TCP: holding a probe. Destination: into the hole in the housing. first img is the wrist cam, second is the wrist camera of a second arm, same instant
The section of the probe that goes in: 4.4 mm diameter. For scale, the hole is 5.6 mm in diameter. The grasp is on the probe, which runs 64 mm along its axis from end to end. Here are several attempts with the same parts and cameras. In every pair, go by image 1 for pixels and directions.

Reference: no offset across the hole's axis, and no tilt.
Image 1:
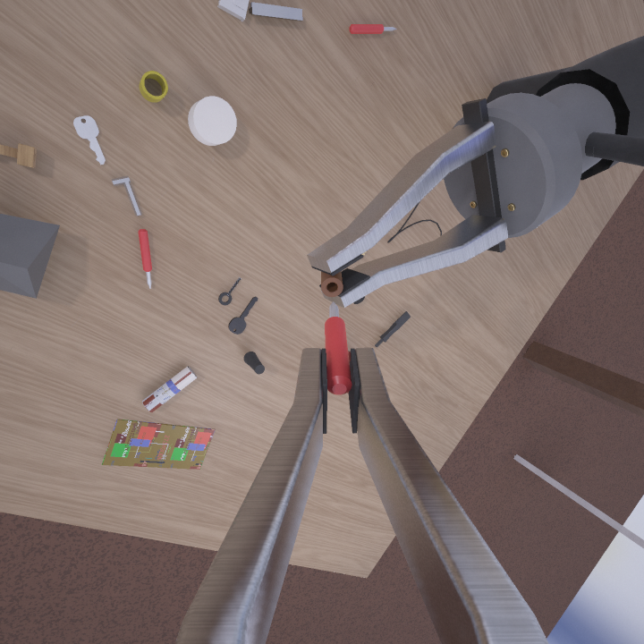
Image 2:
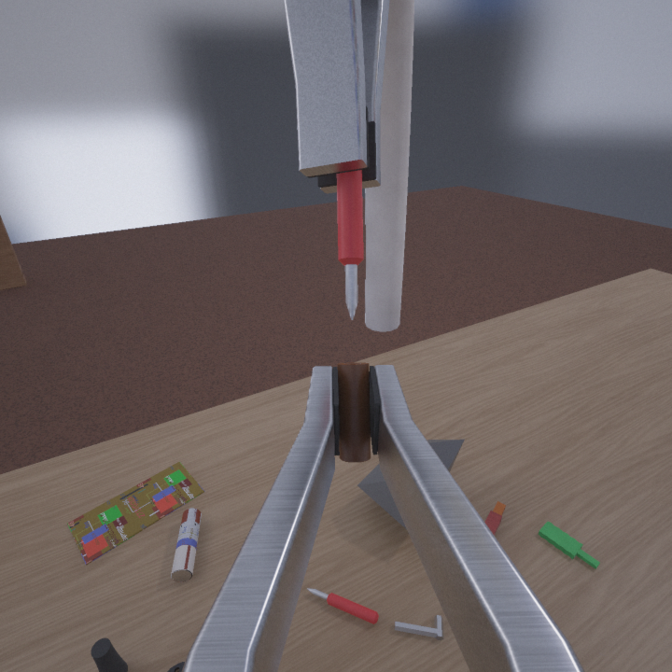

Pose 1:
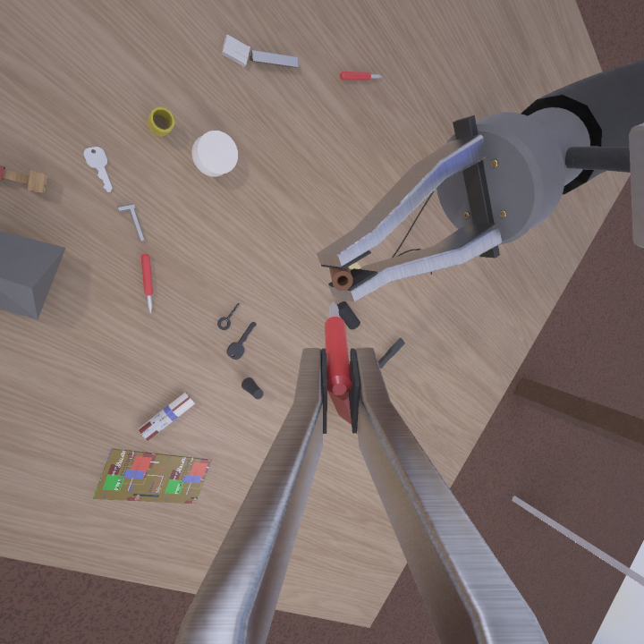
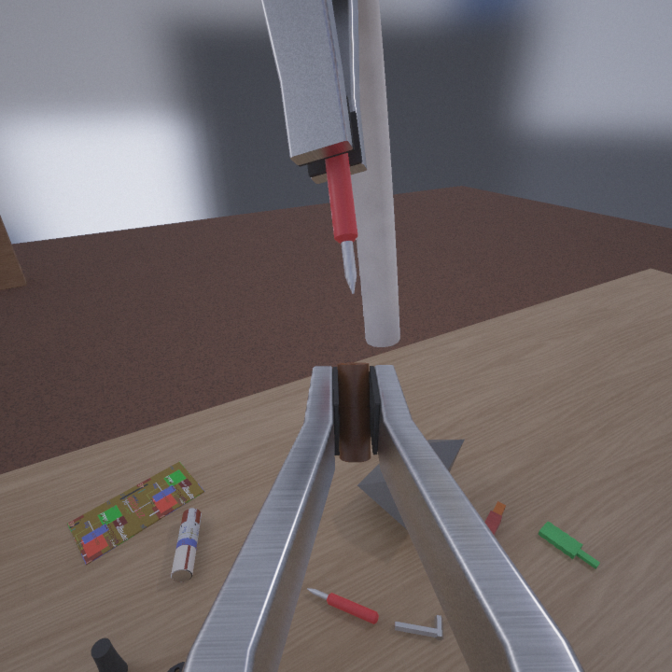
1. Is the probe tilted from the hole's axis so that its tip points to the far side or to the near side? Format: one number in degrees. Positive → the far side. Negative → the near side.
-6
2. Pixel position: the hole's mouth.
[342, 281]

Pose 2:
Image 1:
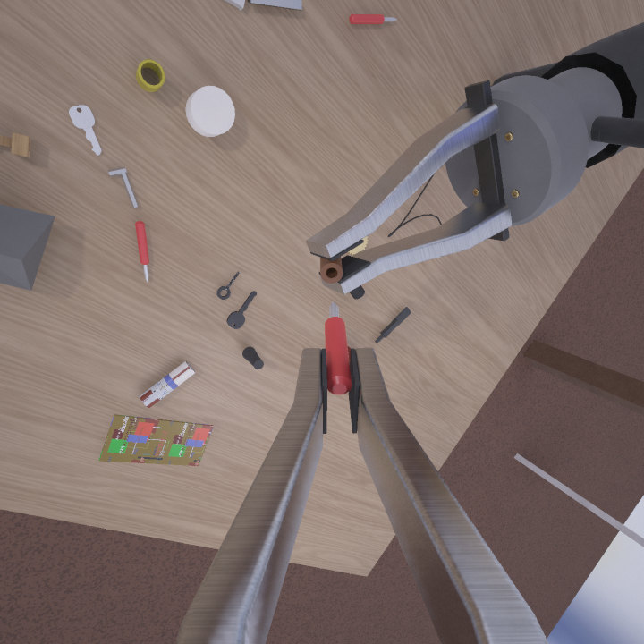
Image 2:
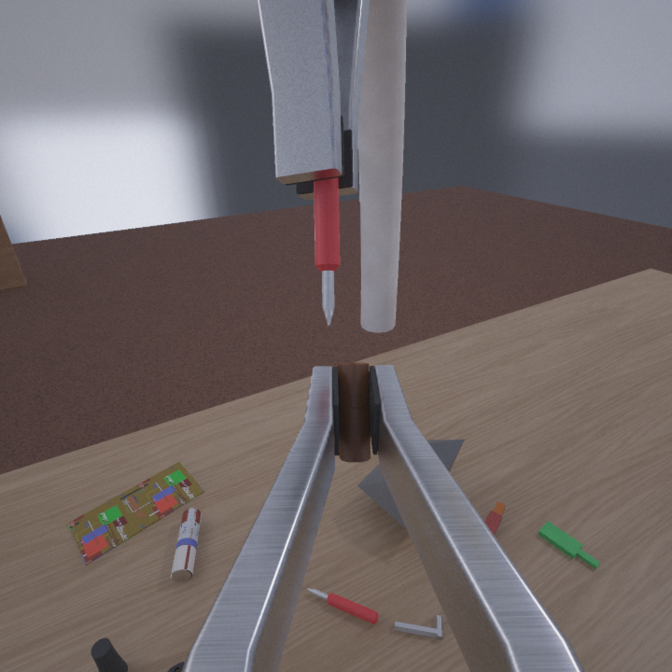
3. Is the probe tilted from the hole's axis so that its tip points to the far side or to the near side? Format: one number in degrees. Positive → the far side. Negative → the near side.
0
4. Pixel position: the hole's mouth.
[331, 273]

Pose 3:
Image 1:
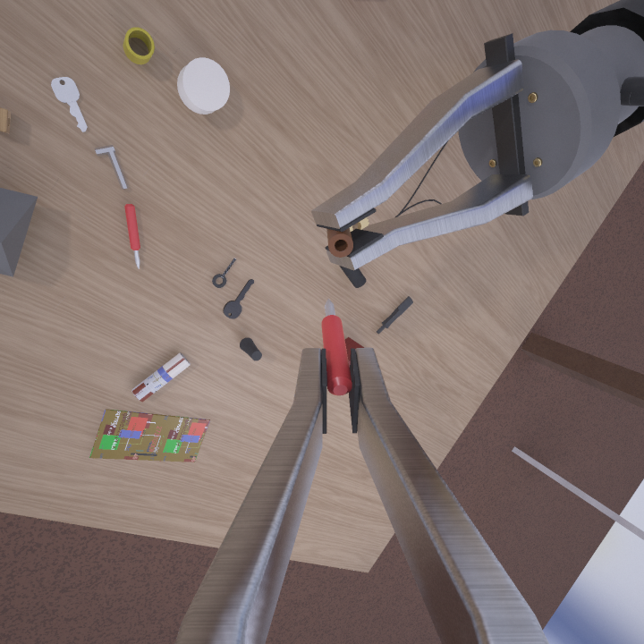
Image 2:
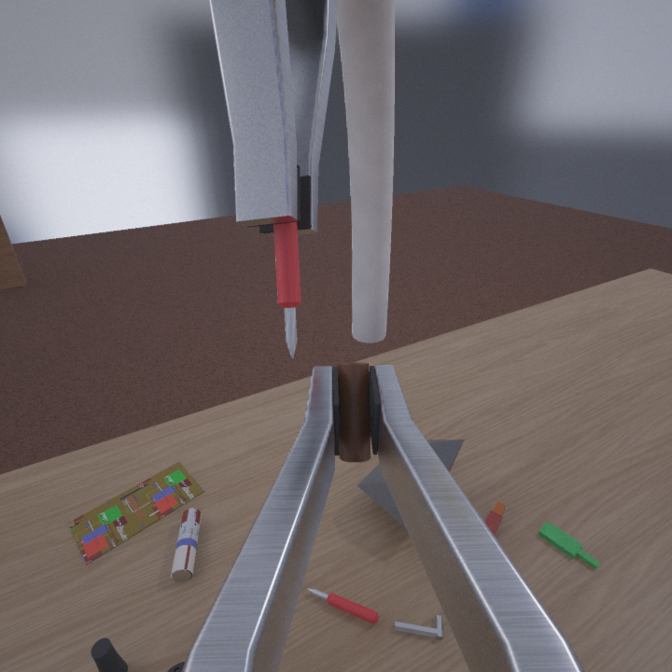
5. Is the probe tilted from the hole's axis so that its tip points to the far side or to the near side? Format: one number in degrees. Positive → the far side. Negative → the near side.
-1
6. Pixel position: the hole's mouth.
[340, 245]

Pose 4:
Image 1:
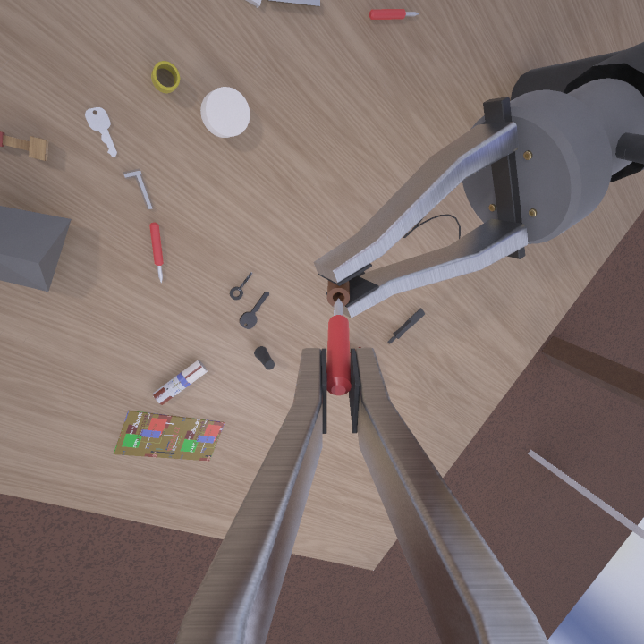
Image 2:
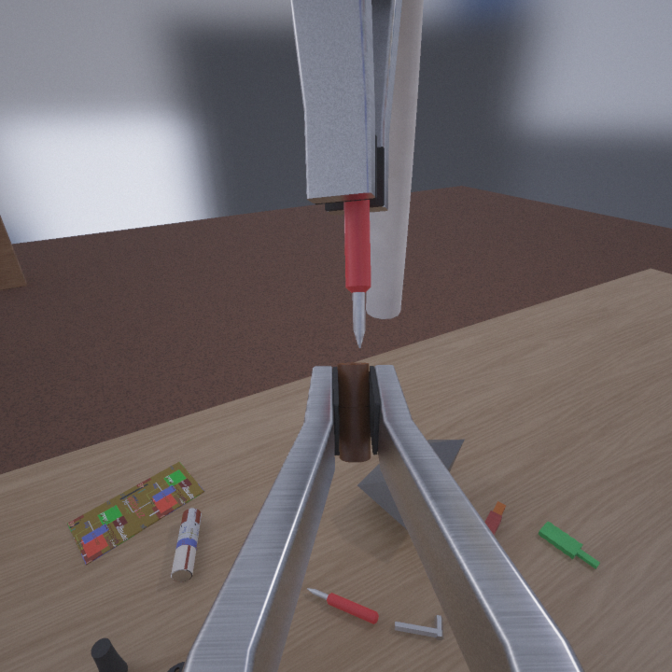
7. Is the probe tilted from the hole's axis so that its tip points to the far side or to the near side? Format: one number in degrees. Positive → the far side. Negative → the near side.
0
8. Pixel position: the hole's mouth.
[338, 297]

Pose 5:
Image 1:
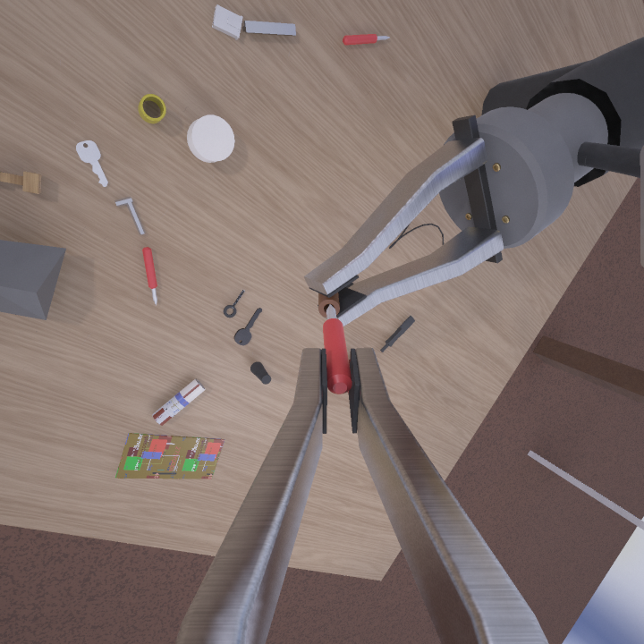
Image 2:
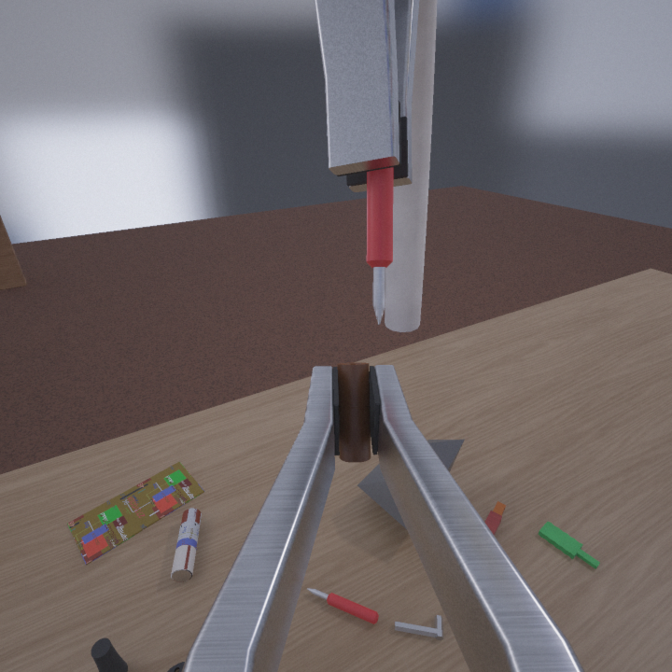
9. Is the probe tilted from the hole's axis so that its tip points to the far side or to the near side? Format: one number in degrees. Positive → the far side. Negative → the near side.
2
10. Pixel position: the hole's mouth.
[329, 308]
